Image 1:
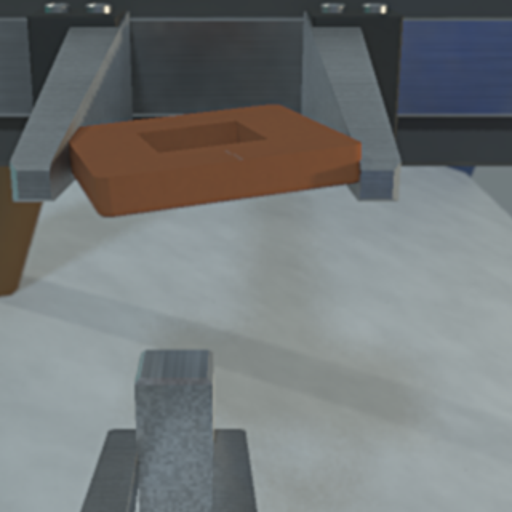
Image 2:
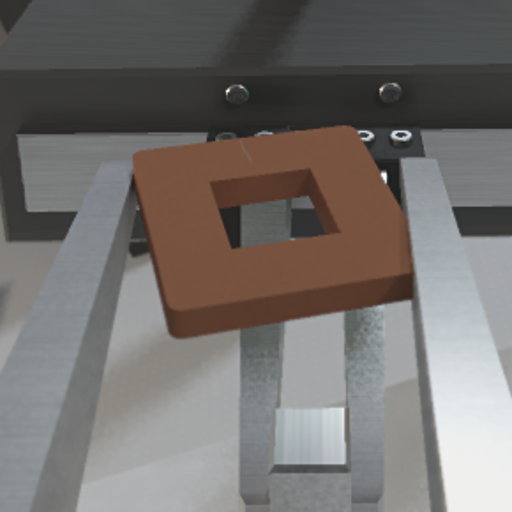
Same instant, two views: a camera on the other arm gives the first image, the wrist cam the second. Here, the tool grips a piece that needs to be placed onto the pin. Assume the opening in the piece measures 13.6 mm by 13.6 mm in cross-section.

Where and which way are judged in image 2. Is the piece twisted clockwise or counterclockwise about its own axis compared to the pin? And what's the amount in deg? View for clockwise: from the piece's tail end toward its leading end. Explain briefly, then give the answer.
Across its leading end, its midline runs from (149, 253) to (387, 218)
Matched to the pin, that would run from (148, 230) to (394, 239)
So it's rolled about 16° counterclockwise
Answer: 16° counterclockwise
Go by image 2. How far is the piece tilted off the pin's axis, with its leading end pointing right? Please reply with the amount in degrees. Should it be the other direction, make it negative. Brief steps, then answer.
Leading end at (272, 235)
10 mm back along its center line: (274, 171)
If it were straight, that would be at (269, 171)
The difference has a component of 5.2 px right
At about 8.16 px/mm, that's 5.2 / 8.16 = 0.6 mm
Its tail end leans asin(0.6 / 10) = 3° that way, so its leading end points left
Answer: -3
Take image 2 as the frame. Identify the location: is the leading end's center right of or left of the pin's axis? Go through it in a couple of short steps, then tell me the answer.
Leading end at (272, 235), pin at (309, 435)
Gap along the axis ≈ 29.5 mm
Pushed straight on, it lands at (279, 400)
Its miss has a component of 29.3 px left
Scale that way ≈ 7.26 px/mm
Offset = 29.3 / 7.26 = 4.0 mm
Answer: Left
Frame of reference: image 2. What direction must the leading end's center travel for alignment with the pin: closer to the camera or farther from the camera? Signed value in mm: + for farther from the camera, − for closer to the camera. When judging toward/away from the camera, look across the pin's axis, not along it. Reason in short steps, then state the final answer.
Image 2: leading end at (272, 235), pin at (309, 435)
Image 1: leading end at (202, 171), pin at (175, 363)
Let g be the gap along the axis, d the offset away from image 2's camera, and s the offset to the right in image 2
s ≈ -4.0 mm
In image 2 it looks 24.1 mm out along the axis: 0.65 g + 0.76 d + 0.02 s = 24.1
In image 1 it looks 24.1 mm out along the axis: 0.91 g - 0.42 d + 0.01 s = 24.1
Solving: g = 29.5 mm, d = 6.5 mm
Answer: -6.5
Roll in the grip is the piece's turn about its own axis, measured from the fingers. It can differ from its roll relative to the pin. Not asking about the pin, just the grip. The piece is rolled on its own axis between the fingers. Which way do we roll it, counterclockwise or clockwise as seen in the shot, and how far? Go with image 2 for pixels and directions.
Clockwise, 16°
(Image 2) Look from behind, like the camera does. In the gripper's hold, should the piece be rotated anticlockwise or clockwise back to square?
It should be rotated clockwise by 16 degrees.
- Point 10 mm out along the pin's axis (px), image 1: (173, 298)
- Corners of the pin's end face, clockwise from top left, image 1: (145, 349), (208, 349), (207, 377), (140, 377)
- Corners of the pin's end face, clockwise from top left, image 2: (276, 408), (343, 408), (345, 463), (274, 464)
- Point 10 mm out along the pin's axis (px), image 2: (308, 382)
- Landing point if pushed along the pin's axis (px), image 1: (204, 382)
